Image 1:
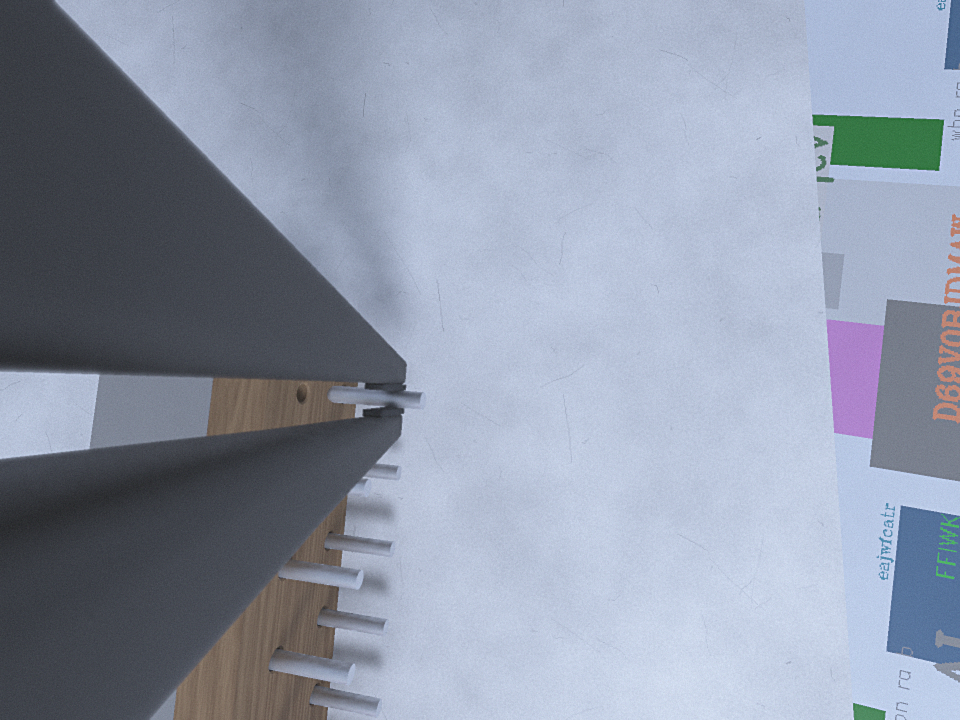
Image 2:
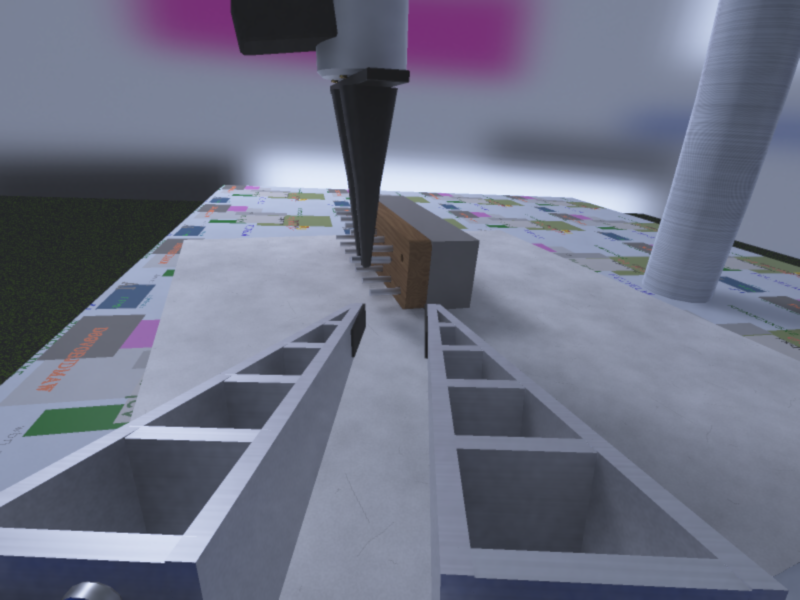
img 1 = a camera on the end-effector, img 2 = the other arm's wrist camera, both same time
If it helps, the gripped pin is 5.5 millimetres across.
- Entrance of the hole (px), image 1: (303, 393)
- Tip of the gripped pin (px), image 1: (328, 393)
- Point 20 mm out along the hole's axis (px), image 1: (360, 397)
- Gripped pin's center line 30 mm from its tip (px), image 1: (415, 400)
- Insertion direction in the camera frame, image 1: [-0.98, -0.06, 0.17]
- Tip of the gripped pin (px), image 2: (391, 259)
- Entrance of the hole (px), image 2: (401, 258)
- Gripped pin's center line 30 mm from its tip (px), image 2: (354, 259)
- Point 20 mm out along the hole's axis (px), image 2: (377, 259)
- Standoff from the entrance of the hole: 9 mm
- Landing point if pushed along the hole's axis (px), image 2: (401, 259)
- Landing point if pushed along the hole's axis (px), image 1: (304, 391)

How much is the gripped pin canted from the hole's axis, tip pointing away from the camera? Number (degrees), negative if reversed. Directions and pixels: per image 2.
0.7

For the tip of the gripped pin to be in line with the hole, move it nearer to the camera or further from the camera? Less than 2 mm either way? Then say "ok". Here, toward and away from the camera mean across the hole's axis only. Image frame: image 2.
ok

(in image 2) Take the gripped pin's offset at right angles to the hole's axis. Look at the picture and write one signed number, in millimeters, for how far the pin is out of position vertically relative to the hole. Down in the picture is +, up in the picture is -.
+1 mm

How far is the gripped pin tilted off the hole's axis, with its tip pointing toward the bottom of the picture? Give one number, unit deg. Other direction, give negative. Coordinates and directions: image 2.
2.2

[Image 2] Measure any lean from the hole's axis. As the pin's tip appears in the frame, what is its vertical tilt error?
Tip tilted down
